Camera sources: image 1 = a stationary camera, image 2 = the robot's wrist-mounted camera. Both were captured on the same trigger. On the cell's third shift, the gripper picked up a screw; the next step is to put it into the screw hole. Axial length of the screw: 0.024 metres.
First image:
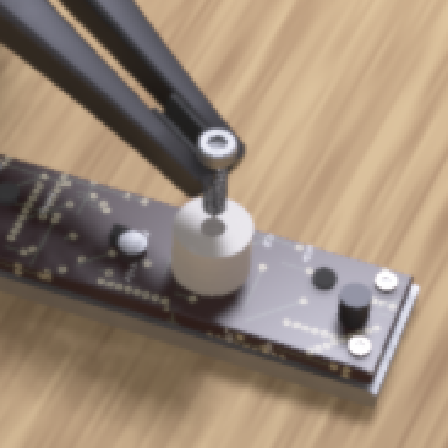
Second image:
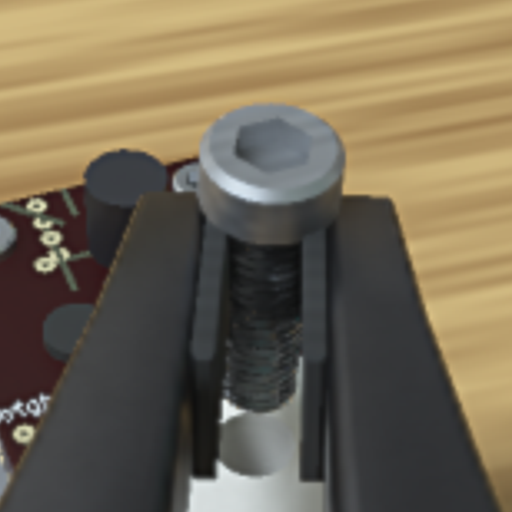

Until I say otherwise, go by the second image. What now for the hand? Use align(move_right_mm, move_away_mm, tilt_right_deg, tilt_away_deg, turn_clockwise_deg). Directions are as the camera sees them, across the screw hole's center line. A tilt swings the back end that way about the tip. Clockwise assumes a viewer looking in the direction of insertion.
align(0.0, 0.1, -1, 0, 0)
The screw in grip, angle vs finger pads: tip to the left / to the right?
Left
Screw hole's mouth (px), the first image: (213, 227)
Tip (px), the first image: (214, 207)
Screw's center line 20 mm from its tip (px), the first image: (217, 152)
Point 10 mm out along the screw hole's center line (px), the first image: (214, 200)
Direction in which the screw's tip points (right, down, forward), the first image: [0.04, 0.66, 0.75]
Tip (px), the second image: (257, 384)
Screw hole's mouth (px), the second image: (254, 444)
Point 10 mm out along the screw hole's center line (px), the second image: (258, 358)
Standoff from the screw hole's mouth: 7.1 mm
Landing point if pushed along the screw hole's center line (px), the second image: (254, 444)
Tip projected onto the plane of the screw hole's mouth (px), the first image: (213, 226)
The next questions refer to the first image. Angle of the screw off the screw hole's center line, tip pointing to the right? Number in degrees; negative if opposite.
0
